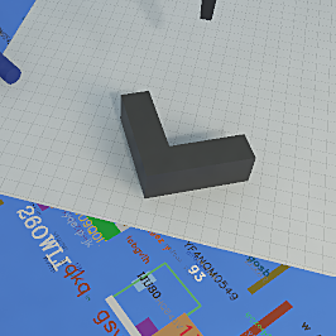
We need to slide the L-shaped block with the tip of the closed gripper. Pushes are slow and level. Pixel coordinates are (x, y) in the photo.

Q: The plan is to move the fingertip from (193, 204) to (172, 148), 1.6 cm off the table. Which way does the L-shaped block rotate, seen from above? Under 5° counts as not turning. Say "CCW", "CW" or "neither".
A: neither
